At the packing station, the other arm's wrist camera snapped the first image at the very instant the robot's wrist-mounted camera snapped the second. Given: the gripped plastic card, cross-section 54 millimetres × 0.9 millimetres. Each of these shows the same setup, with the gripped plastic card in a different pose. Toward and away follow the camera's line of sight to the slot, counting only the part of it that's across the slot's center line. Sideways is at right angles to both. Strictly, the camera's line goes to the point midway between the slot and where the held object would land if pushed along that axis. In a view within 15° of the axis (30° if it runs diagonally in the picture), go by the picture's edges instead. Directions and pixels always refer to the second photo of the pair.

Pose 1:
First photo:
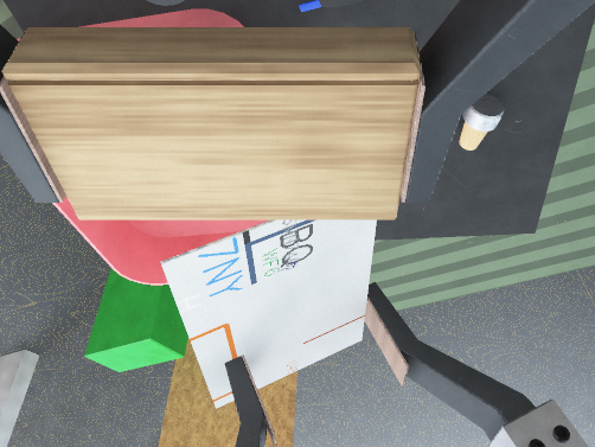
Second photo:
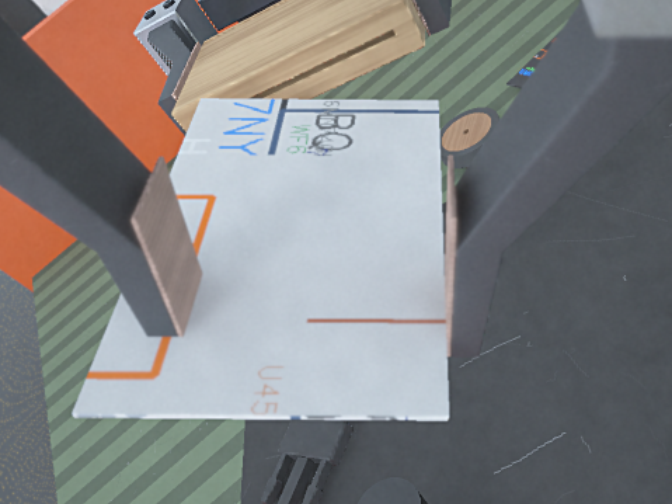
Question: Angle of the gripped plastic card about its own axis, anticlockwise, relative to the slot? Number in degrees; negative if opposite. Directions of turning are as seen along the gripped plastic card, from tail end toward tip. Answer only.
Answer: -26
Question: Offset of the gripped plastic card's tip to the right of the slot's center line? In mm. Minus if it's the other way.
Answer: 6.9
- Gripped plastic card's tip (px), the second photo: (320, 100)
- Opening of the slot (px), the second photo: (292, 81)
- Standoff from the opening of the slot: 10.1 mm

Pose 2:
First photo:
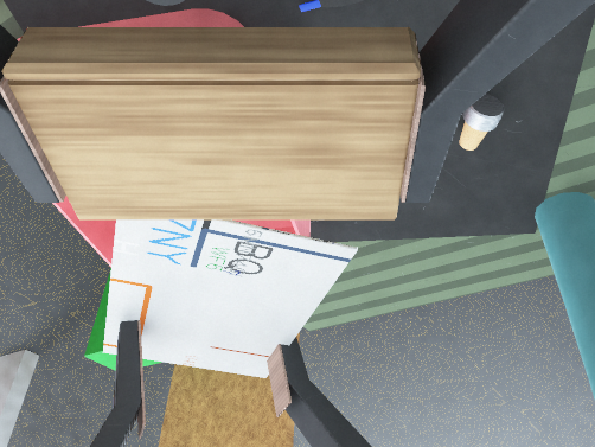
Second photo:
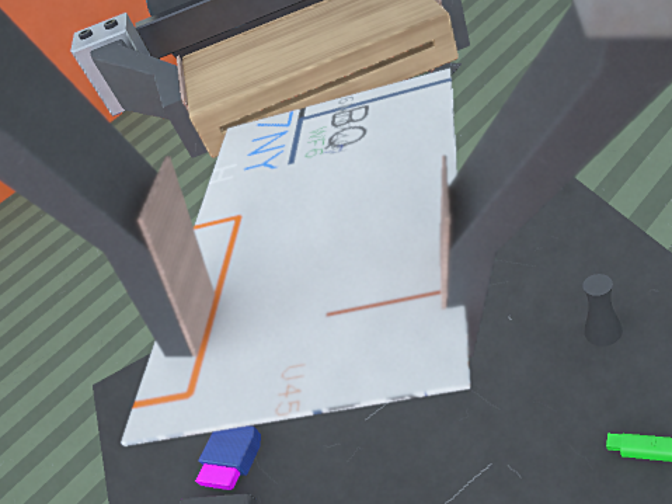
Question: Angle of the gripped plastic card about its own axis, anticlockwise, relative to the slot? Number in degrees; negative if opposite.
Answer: 2
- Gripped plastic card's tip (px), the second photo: (335, 100)
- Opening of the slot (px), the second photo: (328, 86)
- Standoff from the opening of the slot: 8.6 mm

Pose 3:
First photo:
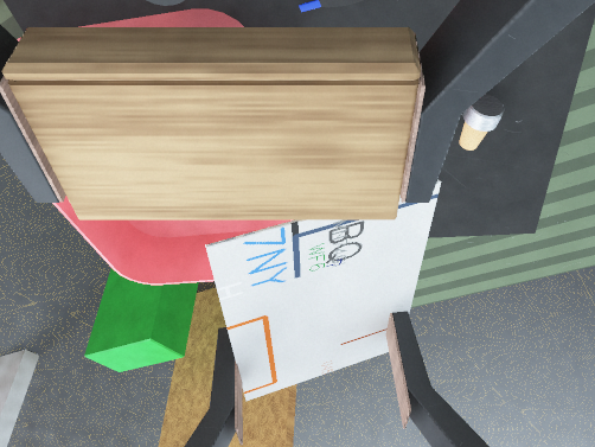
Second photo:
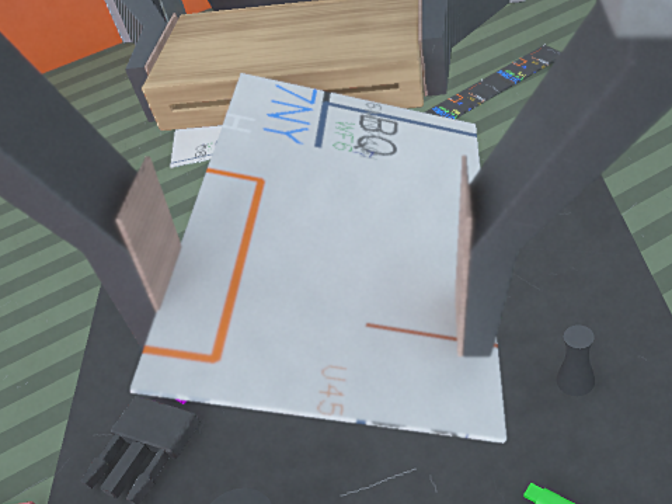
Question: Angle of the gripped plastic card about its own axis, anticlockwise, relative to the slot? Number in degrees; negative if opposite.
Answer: -19
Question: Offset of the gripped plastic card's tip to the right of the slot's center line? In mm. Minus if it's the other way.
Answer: 17.5
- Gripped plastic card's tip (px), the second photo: (361, 100)
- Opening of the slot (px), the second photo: (283, 97)
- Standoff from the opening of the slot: 4.5 mm
